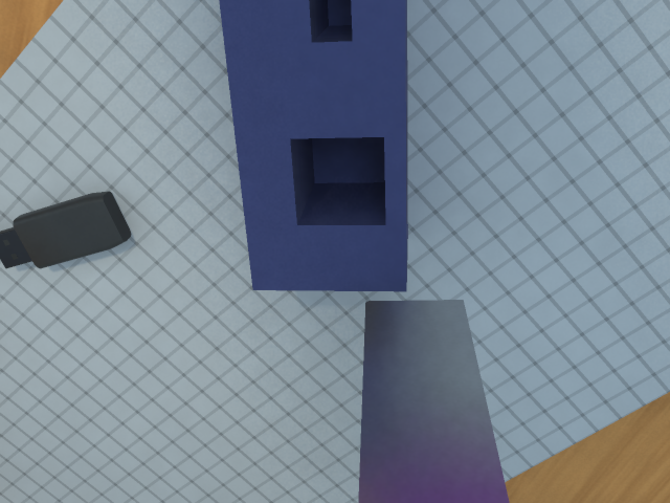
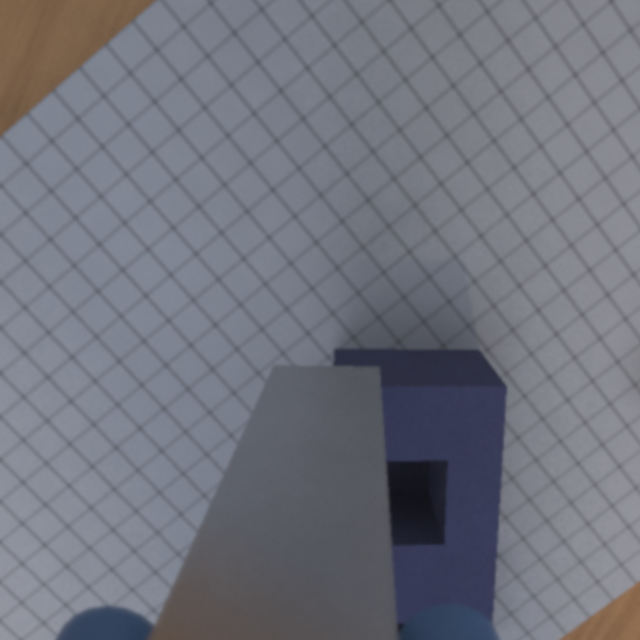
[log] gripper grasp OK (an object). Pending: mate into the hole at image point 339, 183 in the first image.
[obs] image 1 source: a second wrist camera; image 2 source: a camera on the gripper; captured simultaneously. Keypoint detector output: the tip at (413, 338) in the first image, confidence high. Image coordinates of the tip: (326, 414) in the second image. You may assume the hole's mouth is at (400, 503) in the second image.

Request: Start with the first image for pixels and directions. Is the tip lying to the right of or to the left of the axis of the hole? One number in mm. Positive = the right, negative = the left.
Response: 23
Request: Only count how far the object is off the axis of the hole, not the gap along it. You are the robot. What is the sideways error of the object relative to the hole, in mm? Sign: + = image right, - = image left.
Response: +23 mm
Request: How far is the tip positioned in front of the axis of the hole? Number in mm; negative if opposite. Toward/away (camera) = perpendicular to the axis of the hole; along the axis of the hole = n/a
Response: -28
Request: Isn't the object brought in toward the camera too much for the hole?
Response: No
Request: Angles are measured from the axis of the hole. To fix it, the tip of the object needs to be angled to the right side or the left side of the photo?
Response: It needs to be angled to the right side.
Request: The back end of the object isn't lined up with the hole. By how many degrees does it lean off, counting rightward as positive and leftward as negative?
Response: +2.9°
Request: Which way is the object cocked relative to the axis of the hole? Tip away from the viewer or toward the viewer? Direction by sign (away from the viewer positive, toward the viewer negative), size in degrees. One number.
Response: -0.7
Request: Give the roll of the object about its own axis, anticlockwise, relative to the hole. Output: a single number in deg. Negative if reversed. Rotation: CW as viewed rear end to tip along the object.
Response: 0.0
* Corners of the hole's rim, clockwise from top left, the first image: (290, 138), (384, 137), (385, 225), (297, 225)
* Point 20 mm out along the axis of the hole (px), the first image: (329, 212)
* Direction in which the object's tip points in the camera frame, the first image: [0.06, -0.44, 0.90]
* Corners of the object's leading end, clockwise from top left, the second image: (280, 369), (373, 370), (372, 458), (280, 457)
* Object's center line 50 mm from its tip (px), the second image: (310, 520)
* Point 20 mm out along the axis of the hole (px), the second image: (408, 543)
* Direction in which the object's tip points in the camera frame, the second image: [-0.01, -0.21, 0.98]
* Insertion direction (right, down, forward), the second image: [-0.06, -0.23, 0.97]
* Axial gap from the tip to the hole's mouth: 22 mm
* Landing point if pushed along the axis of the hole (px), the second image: (326, 384)
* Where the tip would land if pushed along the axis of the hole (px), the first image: (414, 293)
